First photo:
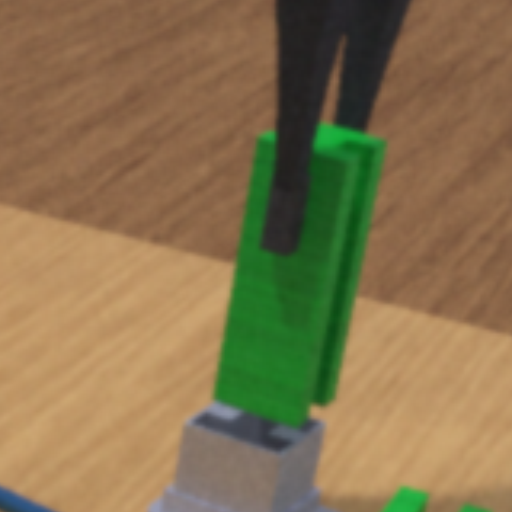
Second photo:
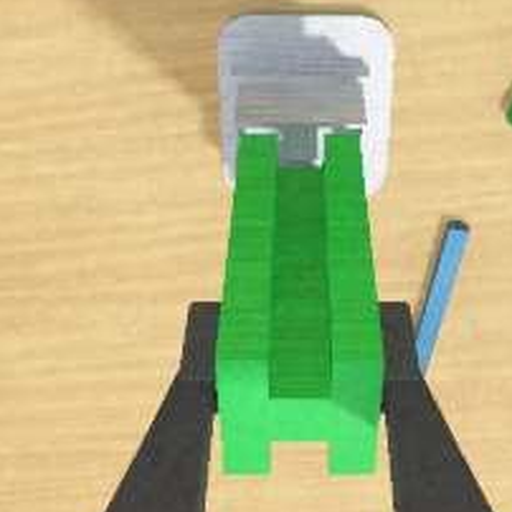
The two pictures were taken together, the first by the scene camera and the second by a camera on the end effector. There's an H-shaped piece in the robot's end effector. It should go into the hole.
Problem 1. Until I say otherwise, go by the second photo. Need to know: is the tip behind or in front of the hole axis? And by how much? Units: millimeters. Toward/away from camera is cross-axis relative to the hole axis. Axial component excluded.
In front, 4.4 mm
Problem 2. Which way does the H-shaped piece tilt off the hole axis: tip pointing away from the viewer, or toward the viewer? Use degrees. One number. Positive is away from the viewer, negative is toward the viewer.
0
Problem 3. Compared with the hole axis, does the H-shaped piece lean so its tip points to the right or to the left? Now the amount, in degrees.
0 degrees
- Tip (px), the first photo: (273, 399)
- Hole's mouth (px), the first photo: (255, 422)
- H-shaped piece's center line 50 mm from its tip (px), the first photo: (302, 244)
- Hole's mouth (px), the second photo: (300, 182)
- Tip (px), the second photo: (300, 185)
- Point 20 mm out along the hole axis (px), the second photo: (300, 224)
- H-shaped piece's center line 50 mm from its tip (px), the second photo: (299, 309)
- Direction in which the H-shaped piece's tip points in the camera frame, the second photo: [-0.02, -0.63, 0.77]
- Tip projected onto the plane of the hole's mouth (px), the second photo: (300, 167)
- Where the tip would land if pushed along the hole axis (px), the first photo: (268, 426)
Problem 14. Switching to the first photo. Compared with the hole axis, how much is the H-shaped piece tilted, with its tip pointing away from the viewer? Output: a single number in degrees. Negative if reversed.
0
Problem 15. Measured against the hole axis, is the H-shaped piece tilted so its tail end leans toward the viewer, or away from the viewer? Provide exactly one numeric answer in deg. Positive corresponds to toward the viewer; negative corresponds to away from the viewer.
0
